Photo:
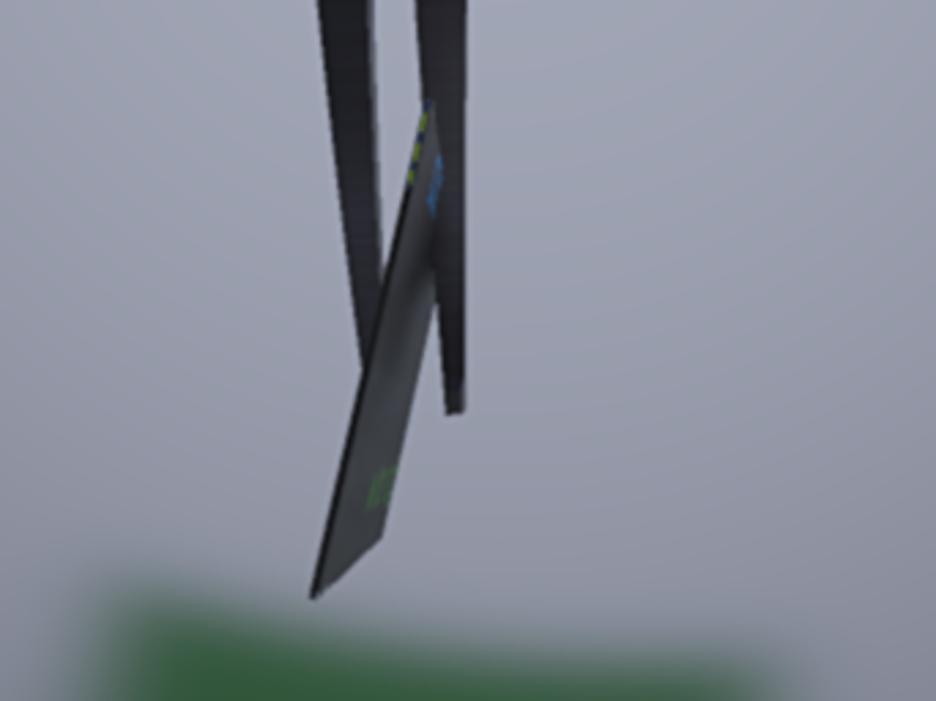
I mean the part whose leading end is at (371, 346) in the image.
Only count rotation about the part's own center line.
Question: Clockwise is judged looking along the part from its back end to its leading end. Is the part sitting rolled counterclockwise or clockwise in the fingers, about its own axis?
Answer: counterclockwise
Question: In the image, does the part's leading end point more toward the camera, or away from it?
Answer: toward
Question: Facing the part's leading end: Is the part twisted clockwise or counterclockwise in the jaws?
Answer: clockwise
